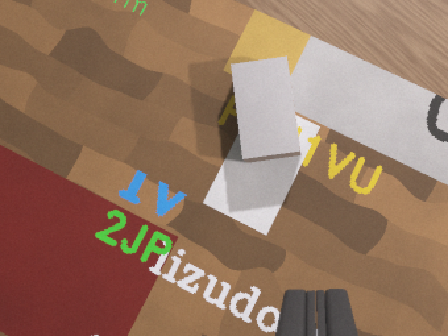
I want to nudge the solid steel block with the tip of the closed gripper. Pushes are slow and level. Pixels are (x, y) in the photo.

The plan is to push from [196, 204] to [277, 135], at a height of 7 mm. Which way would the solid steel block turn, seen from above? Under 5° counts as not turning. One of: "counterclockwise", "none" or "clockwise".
counterclockwise
